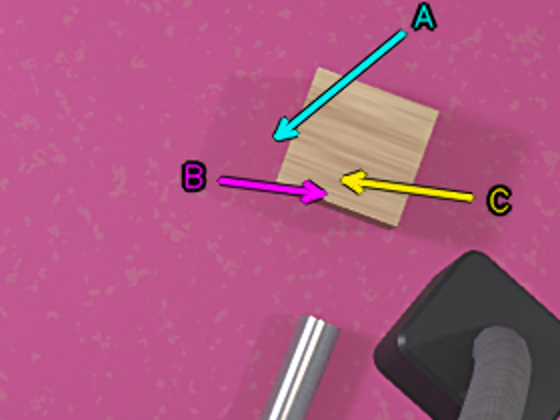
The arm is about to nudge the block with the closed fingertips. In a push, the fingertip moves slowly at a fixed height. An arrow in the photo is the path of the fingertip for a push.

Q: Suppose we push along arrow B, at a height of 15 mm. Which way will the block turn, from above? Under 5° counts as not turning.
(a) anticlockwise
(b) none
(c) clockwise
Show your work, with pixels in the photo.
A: The push goes from (221, 180) to (321, 194).
In the photo, it goes mostly right.
The center of mass is at (354, 151).
The push's line passes below the center of mass.
Pushing right, below the center of mass, turns it counterclockwise.
Answer: a
